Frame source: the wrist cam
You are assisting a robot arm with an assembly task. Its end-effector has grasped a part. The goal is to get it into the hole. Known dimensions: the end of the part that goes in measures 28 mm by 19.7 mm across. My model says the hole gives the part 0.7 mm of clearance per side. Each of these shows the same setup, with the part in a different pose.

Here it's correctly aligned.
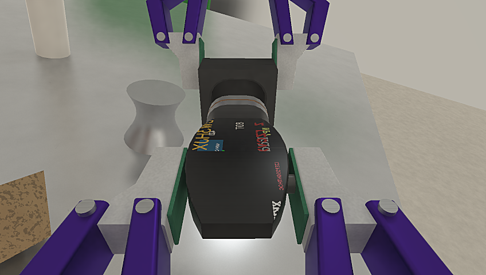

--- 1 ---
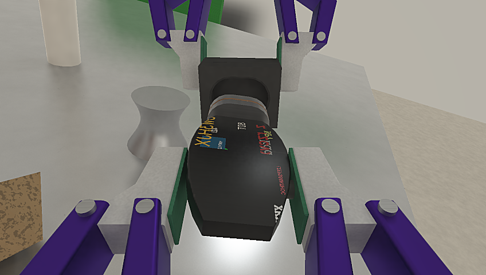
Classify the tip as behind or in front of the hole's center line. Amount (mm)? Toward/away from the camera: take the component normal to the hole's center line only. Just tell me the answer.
Behind, 3.5 mm
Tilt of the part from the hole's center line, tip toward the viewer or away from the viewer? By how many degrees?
Toward, 2.8°
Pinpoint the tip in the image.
(238, 113)
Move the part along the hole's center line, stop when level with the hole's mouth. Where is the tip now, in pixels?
(239, 105)

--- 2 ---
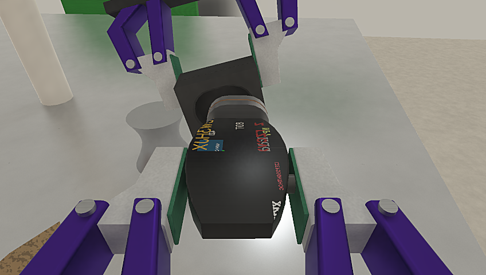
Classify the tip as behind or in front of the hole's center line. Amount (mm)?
0.0 mm
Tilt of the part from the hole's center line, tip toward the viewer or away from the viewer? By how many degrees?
Away, 0.5°
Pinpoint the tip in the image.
(237, 113)
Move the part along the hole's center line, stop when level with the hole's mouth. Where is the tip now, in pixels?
(237, 107)

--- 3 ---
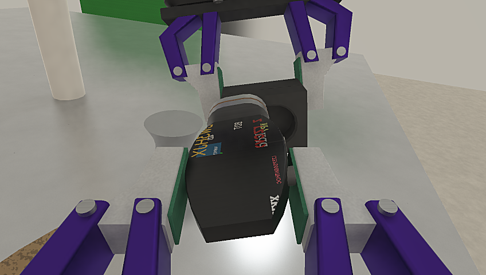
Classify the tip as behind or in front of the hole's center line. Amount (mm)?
In front, 9.5 mm
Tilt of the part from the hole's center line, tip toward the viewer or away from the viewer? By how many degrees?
Toward, 3.1°
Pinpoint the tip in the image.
(238, 113)
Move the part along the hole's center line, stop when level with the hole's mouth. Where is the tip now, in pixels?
(238, 113)

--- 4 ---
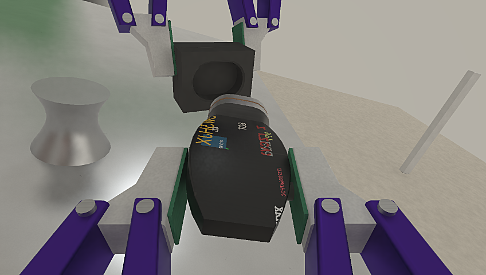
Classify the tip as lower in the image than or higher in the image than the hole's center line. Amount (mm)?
Lower, 6.7 mm
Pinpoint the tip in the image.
(238, 113)
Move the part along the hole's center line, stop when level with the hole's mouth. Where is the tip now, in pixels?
(218, 93)

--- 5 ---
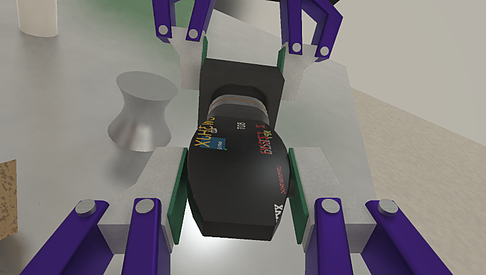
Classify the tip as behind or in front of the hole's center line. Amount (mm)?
Behind, 0.1 mm
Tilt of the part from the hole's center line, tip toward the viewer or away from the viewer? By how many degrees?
0.0°
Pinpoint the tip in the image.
(237, 113)
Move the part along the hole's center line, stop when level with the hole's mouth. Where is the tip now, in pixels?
(237, 106)

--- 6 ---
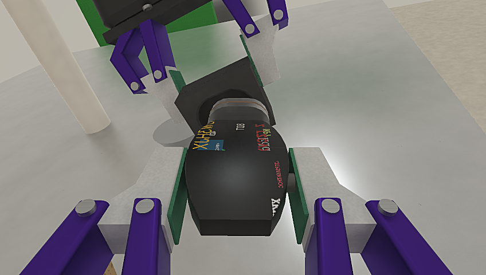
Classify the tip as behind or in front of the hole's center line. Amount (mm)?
In front, 1.5 mm
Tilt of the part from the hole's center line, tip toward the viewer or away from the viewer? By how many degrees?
Away, 2.0°
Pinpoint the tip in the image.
(239, 116)
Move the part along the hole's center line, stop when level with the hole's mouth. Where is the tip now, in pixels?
(239, 111)
